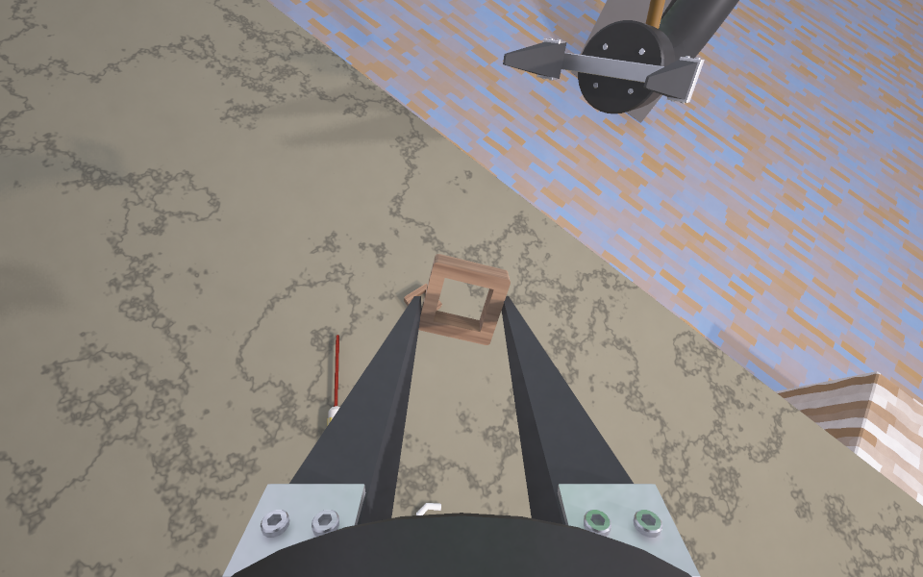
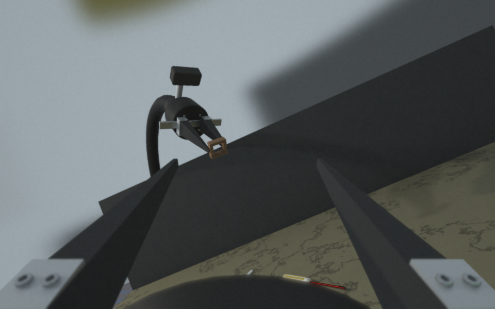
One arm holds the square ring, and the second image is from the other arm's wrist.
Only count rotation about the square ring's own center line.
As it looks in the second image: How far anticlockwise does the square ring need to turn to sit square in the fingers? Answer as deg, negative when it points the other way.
-15
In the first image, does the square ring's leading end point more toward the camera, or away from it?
away
